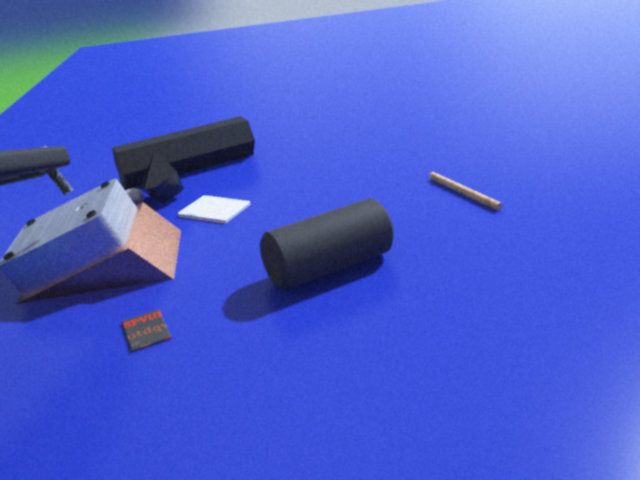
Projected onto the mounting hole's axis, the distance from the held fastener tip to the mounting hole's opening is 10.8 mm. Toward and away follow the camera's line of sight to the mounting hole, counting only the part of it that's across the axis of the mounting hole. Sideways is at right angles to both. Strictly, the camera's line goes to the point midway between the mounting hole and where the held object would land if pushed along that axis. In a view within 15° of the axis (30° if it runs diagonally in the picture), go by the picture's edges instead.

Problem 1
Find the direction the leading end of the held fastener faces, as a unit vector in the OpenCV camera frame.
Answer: [0.45, 0.76, 0.47]
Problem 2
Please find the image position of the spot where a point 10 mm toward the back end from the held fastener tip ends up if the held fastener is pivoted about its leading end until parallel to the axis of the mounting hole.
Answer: (54,173)
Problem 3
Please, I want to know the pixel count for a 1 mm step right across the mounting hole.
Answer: 2.3
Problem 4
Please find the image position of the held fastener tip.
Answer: (68,192)
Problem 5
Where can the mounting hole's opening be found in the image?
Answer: (81,206)
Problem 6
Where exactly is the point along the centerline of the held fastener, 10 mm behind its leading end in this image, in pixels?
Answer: (53,173)
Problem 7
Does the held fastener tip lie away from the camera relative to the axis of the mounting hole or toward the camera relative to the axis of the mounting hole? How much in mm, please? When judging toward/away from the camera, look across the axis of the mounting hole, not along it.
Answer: Toward, 9.8 mm
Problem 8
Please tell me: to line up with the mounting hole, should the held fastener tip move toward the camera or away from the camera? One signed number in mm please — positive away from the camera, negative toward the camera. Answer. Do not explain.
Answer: 9.8
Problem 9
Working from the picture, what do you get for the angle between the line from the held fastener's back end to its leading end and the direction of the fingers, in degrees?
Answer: 66°
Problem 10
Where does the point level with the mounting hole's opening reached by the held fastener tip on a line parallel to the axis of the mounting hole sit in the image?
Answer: (83,211)
